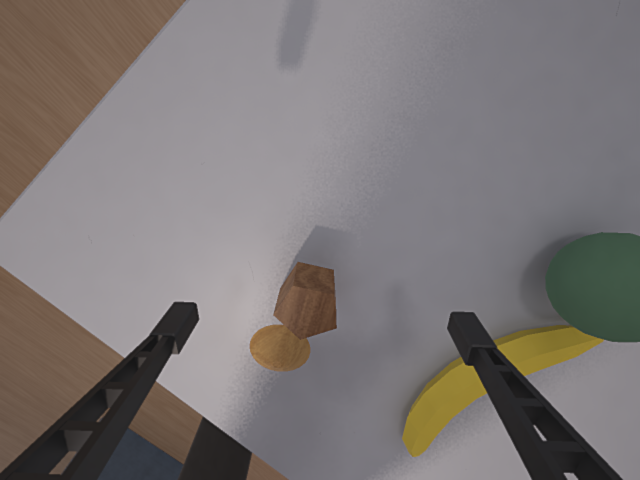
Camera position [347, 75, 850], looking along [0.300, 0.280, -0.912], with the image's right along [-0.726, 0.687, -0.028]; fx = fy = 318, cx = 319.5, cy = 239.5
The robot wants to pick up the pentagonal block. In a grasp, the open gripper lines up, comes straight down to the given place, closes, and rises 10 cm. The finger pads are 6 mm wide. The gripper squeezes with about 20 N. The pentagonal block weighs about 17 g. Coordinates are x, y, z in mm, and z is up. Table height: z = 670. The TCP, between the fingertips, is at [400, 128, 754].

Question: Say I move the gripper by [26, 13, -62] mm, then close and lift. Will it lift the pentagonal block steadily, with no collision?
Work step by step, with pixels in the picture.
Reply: Open fingertips: [228, 285] and [387, 291]
Their height above the table: 22 mm
Way in: clear.
The fingers overlap it by 6 mm from their tips.
Width at the pads: 28 mm
Once gripped, the pads press on it about 20° from head-on.
Weight: about 17 g
Center of mass: [308, 299], 14 mm horizontally from the middle of where it's gripped
The pads can hold that.
Answer: Yes

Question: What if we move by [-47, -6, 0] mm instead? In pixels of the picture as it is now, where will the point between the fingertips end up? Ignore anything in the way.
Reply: [415, 224]

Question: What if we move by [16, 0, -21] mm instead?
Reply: [297, 306]

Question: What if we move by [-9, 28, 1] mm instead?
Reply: [388, 349]

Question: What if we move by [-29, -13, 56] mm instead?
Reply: [385, 381]

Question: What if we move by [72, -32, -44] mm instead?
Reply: [185, 301]

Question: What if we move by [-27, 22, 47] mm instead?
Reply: [468, 438]

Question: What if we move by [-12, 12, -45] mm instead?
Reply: [357, 260]

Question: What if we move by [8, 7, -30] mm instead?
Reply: [321, 294]
